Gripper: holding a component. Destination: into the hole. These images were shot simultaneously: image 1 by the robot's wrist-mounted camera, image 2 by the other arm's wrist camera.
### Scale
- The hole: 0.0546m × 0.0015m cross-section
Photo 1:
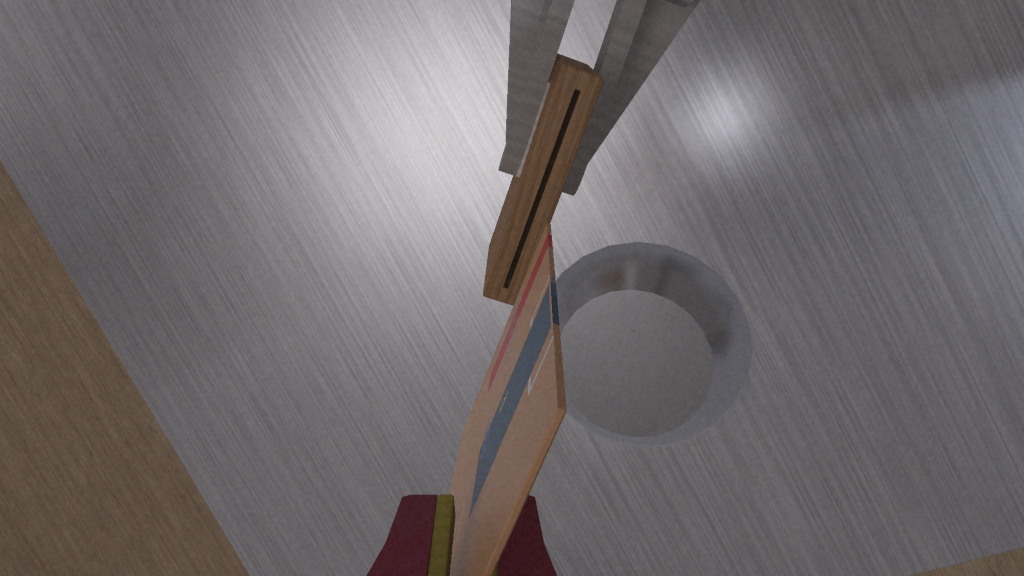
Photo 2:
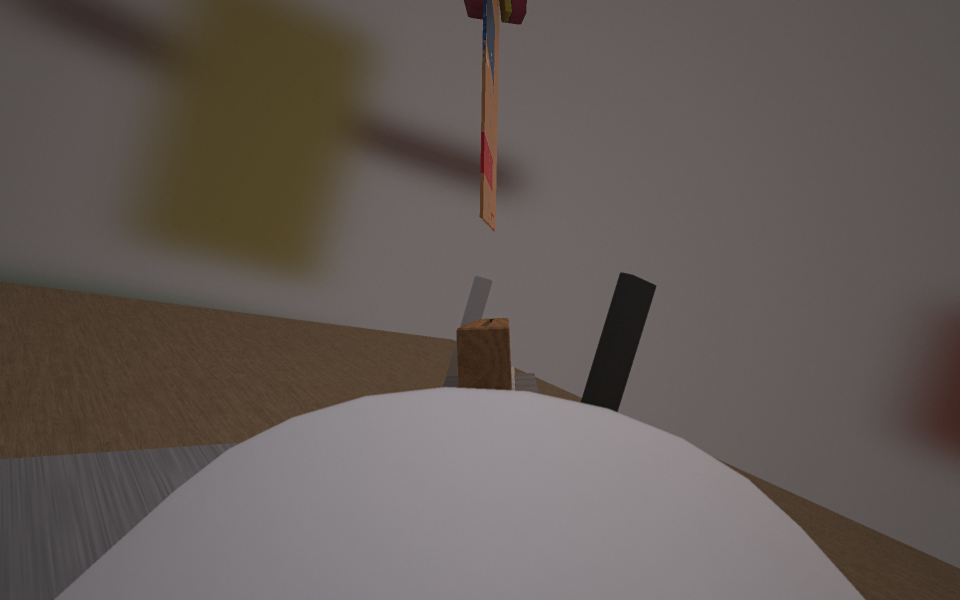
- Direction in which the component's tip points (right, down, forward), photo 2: [-0.02, 1.00, 0.08]
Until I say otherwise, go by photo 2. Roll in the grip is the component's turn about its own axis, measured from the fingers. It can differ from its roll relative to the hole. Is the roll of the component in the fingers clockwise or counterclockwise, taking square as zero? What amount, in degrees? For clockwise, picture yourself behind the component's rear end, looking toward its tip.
Clockwise, 21°
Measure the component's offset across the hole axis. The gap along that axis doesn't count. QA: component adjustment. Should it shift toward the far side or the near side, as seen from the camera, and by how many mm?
Near side, 25.4 mm
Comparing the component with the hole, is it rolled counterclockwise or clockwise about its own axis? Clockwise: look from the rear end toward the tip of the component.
Clockwise
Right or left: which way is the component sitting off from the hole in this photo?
right
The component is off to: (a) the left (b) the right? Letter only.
b
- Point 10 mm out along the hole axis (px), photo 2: (487, 283)
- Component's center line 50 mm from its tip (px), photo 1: (489, 446)
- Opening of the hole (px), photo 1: (539, 194)
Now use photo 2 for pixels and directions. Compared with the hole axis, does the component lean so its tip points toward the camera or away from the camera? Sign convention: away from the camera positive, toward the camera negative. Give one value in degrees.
5
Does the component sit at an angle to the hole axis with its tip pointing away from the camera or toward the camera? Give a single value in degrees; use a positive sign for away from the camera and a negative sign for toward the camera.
5
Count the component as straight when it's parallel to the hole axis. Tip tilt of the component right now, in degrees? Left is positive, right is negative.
+3°
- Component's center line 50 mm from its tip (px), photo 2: (491, 63)
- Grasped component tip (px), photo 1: (504, 332)
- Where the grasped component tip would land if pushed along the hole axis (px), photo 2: (492, 318)
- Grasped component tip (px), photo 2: (488, 225)
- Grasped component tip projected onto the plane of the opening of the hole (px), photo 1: (507, 282)
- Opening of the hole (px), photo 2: (489, 321)
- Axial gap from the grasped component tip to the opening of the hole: 29.6 mm
